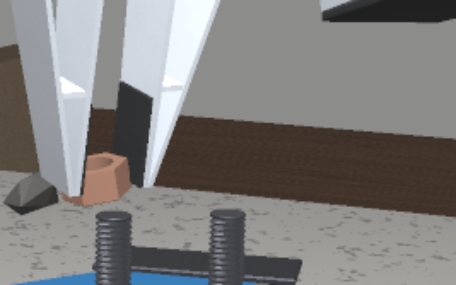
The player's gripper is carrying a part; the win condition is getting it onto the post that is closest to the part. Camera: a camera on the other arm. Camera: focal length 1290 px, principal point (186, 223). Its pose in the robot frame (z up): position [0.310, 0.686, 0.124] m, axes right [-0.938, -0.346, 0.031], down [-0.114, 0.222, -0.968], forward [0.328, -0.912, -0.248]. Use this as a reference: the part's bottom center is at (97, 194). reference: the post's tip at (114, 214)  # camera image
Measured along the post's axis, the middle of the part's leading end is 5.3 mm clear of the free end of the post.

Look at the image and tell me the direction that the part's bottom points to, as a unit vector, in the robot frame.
[-0.11, -0.16, -0.98]
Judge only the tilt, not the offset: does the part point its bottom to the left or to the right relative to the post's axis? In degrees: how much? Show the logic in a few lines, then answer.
Bottom at (97, 194)
10 mm back along its center line: (91, 158)
If it were straight, that would be at (98, 157)
The difference has a component of 6.4 px to the left
At about 3.85 px/mm, that's 6.4 / 3.85 = 1.7 mm
Its rear end leans asin(1.7 / 10) = 10° that way, so its bottom points to the right
Final answer: Right, 10°
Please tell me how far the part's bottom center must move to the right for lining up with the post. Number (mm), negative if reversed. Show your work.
Bottom at (97, 194), post at (114, 214)
Gap along the axis ≈ 5.3 mm
Pushed straight on, it lands at (97, 214)
Its miss has a component of 16.9 px to the left
Scale that way ≈ 3.79 px/mm
Offset = 16.9 / 3.79 = 4.5 mm
Final answer: 4.5
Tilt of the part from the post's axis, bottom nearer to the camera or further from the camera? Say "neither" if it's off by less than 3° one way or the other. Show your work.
If it were straight, the part would be seen about 77° from end-on
It's seen about 71° from end-on
Its rear end leans 77 - 71 = 6° nearer to the camera, so its bottom points further from the camera
Final answer: Further
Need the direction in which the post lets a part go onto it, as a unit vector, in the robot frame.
[0.00, 0.00, -1.00]
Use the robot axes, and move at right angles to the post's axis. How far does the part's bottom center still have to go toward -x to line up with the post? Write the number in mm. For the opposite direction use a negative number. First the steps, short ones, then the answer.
Move to the right ≈ 4.4 mm, along [-0.92, -0.40, 0.00]
Move further from the camera ≈ -0.2 mm, along [0.40, -0.92, 0.00]
x: 4.4 × -0.92 + -0.2 × 0.4 = -4.1 mm
Final answer: 4.1
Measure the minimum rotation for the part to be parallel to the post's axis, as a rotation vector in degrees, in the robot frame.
[9, -6, 0]
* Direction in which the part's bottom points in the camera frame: [0.13, 0.93, 0.35]
